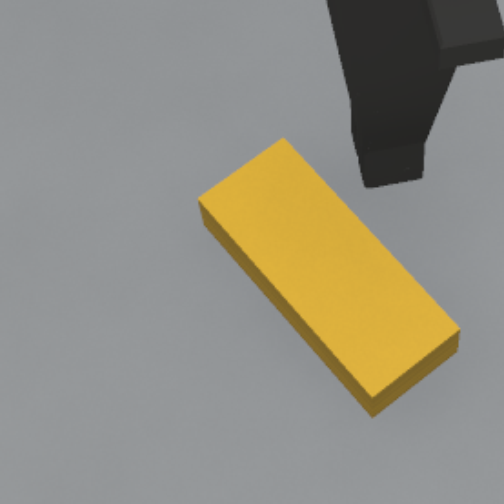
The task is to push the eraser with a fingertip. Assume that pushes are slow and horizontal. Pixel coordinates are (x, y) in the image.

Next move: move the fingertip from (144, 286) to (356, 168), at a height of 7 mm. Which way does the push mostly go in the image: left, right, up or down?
right

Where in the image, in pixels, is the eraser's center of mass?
(327, 274)

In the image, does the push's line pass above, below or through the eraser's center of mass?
Above it

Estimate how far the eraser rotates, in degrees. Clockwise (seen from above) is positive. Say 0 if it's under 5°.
60
